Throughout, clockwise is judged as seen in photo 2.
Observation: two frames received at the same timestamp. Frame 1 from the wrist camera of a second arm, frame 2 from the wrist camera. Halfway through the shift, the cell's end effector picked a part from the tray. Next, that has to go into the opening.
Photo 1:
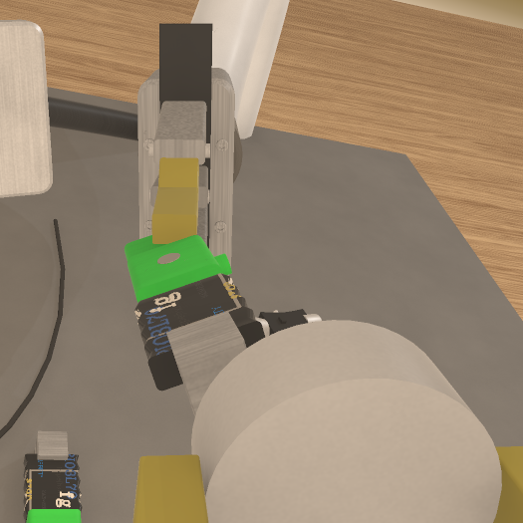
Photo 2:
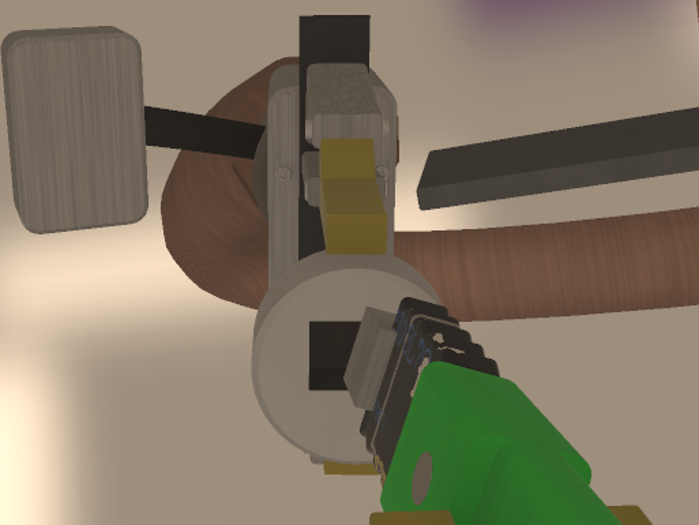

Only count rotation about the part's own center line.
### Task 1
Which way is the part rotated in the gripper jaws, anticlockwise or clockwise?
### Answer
Clockwise
